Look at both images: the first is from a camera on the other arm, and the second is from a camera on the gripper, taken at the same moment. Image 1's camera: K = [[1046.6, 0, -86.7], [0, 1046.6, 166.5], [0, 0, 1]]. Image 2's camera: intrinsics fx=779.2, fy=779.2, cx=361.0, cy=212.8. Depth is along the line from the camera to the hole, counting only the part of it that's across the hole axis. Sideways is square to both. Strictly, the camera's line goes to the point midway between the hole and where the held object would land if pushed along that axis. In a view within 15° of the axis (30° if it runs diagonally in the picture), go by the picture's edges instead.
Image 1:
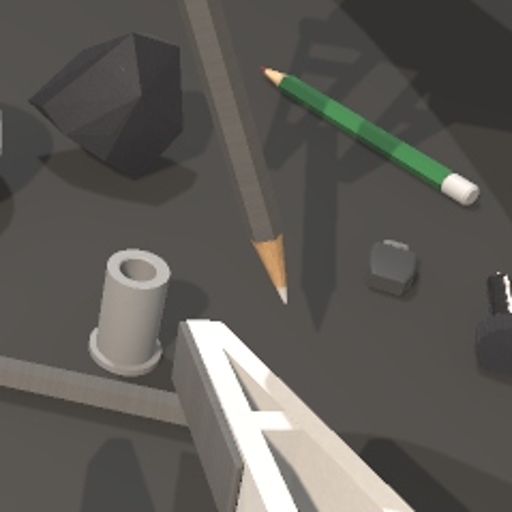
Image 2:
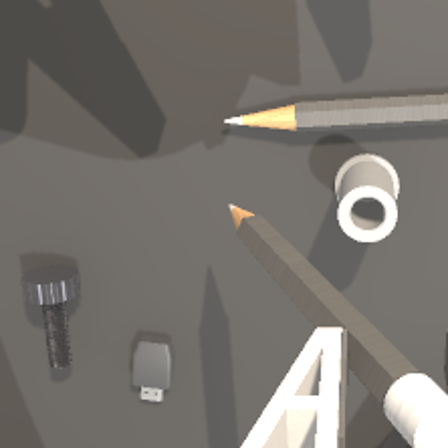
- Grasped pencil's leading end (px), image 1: (285, 302)
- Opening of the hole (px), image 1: (138, 268)
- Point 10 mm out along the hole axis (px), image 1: (143, 242)
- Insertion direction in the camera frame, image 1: [-0.01, 0.83, 0.55]
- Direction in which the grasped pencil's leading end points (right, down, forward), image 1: [0.37, 0.84, 0.39]
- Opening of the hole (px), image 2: (367, 214)
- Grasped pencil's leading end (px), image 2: (230, 206)
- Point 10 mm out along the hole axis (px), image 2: (367, 224)
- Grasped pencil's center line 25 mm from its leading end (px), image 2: (254, 231)
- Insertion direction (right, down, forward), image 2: [0.00, -0.31, 0.95]
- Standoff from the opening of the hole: 3 mm
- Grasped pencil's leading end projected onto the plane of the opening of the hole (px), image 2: (232, 203)
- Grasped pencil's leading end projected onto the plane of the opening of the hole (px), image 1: (283, 308)
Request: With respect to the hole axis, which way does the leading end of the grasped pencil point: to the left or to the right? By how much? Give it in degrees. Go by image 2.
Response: 23° left
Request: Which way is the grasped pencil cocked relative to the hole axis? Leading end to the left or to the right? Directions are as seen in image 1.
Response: Right
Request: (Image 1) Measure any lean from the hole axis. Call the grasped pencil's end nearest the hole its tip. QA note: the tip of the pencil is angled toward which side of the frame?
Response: Right
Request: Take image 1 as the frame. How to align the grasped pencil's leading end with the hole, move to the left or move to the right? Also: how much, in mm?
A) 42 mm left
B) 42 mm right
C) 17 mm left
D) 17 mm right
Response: A
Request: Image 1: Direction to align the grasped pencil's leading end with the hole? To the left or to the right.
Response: Left
